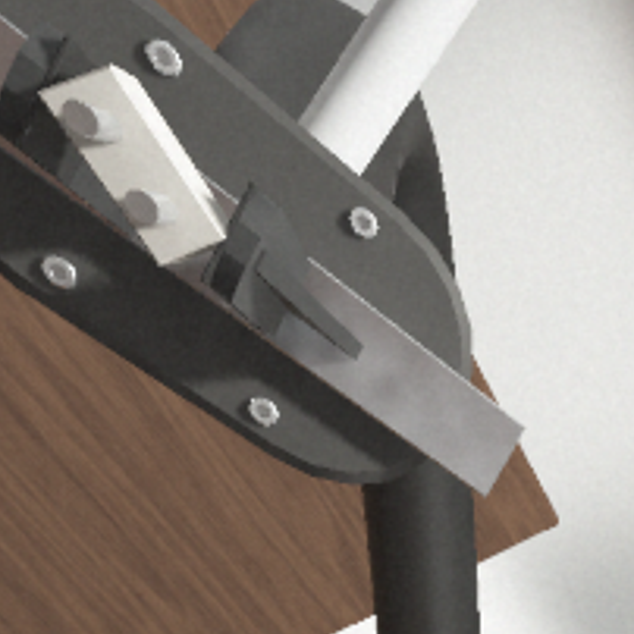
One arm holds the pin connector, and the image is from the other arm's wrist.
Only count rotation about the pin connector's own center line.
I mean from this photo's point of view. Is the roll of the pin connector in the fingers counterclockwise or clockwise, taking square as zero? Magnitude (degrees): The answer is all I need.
28 degrees clockwise
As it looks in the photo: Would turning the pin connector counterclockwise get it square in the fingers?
yes
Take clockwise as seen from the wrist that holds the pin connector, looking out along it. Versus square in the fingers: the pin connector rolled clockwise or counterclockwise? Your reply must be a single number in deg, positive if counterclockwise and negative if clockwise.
28
